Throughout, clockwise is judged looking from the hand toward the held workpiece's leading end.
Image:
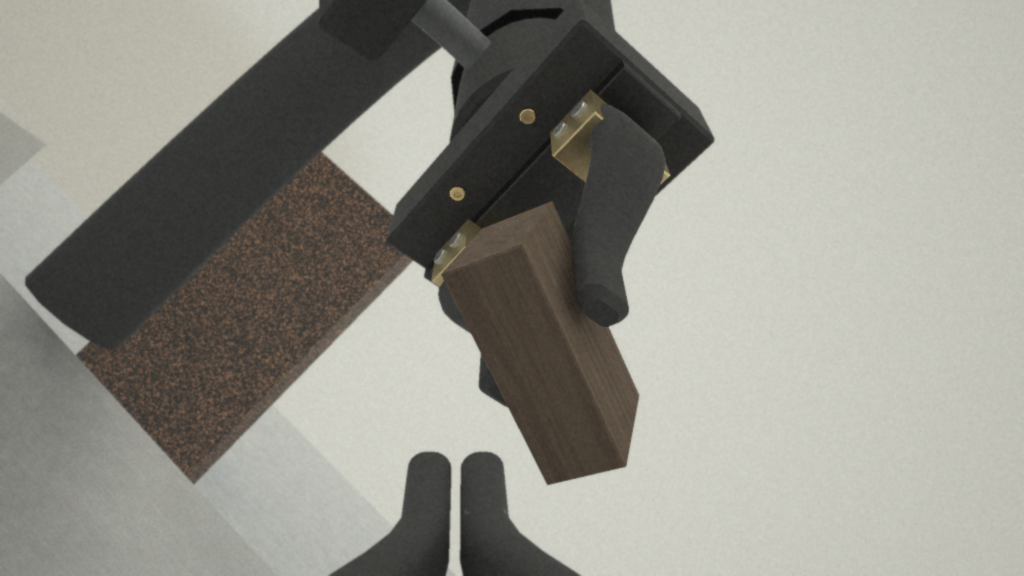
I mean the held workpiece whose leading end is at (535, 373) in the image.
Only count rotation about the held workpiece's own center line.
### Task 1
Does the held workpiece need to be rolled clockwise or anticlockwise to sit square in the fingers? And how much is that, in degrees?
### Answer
clockwise, 23°
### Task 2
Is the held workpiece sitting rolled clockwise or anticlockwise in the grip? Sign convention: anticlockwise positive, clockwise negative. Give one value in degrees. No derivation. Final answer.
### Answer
23
